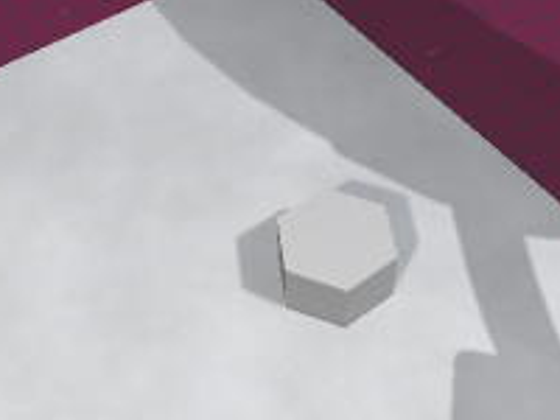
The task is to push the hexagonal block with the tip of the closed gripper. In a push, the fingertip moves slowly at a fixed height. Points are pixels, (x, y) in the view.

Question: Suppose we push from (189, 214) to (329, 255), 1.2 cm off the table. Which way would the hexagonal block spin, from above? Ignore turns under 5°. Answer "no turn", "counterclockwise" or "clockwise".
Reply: no turn
